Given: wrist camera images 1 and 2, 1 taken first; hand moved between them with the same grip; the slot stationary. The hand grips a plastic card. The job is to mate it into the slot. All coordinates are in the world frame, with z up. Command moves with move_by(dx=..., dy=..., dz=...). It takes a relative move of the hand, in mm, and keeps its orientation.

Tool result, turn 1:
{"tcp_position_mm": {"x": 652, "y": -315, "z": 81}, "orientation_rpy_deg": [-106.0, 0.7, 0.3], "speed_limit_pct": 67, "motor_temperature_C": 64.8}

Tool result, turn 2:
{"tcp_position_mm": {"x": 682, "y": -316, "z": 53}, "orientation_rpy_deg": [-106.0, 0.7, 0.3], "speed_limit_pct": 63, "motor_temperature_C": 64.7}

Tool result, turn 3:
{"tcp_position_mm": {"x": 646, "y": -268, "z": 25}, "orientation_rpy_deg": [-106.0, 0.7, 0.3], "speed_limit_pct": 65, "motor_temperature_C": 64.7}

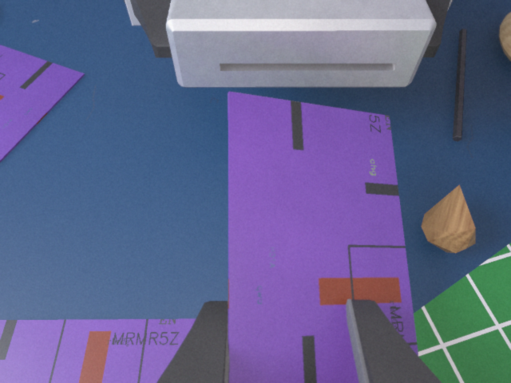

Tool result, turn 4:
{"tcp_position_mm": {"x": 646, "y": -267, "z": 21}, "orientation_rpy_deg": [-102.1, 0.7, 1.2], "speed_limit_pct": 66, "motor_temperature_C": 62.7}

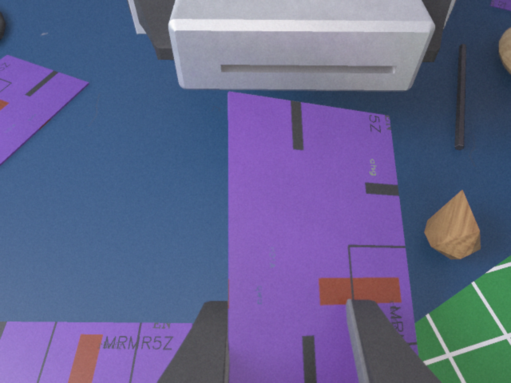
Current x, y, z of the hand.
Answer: {"x": 646, "y": -267, "z": 21}
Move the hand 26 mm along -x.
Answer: move_by(dx=-26, dy=0, dz=0)
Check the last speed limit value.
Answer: 66%
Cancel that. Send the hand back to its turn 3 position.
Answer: move_by(dx=0, dy=-1, dz=4)
